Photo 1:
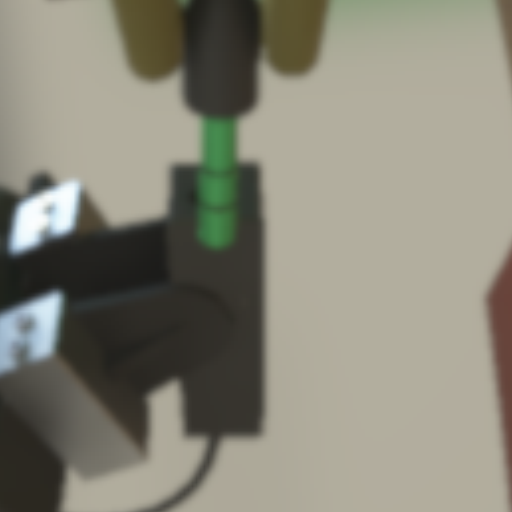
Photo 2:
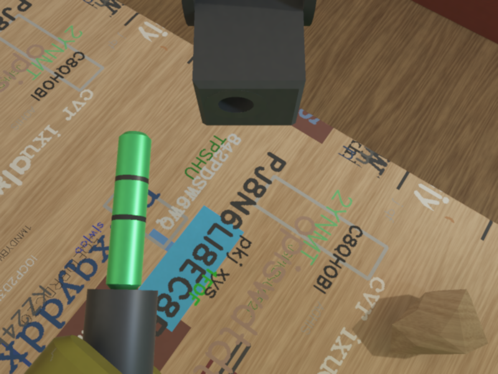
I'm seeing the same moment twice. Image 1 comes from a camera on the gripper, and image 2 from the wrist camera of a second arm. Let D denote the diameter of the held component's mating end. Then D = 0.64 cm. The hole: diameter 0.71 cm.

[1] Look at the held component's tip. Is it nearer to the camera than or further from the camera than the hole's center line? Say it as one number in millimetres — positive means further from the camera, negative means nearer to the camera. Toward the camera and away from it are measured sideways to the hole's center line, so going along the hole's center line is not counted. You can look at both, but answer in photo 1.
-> -19.9
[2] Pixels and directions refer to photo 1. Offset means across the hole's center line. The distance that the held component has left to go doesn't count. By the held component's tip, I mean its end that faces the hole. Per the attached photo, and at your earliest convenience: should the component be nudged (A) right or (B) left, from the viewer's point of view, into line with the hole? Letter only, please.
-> B
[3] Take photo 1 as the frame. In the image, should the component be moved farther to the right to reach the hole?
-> No
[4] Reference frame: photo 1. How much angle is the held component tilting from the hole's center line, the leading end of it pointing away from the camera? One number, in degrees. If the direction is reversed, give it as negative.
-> 1
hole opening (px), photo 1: x=206, y=196
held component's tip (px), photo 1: x=217, y=239
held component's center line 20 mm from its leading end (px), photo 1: x=219, y=148
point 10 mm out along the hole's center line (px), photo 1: x=204, y=155
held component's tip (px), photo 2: x=135, y=134
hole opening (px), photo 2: x=236, y=104
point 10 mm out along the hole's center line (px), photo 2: x=235, y=152
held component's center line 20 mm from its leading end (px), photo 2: x=127, y=235
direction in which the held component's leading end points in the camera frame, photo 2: [0.02, -0.97, 0.23]
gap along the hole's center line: 5.4 mm
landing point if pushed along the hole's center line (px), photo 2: x=137, y=109
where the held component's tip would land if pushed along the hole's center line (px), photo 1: x=217, y=262
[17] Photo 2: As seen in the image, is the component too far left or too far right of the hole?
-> Too far left
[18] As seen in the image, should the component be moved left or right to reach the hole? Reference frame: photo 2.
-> Right
